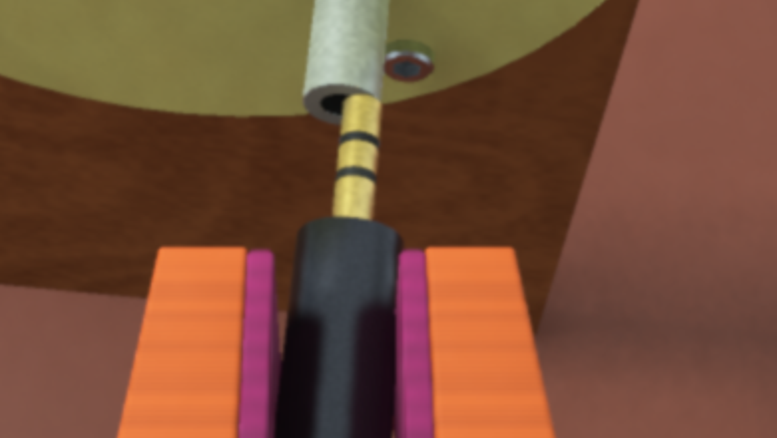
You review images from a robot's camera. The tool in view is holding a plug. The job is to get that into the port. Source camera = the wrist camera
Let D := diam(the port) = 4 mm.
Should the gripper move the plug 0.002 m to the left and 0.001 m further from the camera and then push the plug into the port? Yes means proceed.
Yes. It's already straight, so go ahead.
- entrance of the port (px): [341, 104]
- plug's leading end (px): [363, 100]
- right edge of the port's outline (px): [362, 106]
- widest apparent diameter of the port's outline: 43 px
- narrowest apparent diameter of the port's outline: 22 px
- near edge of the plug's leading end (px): [364, 93]
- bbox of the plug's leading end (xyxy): [350, 93, 376, 107]
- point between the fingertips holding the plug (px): [336, 308]
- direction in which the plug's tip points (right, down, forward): [0.09, -0.75, 0.65]

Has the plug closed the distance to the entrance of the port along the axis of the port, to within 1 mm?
yes
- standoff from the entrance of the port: 0.000 m
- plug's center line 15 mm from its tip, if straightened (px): [349, 253]
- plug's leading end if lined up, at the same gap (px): [341, 106]
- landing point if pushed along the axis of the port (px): [363, 99]
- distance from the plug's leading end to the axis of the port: 0.002 m
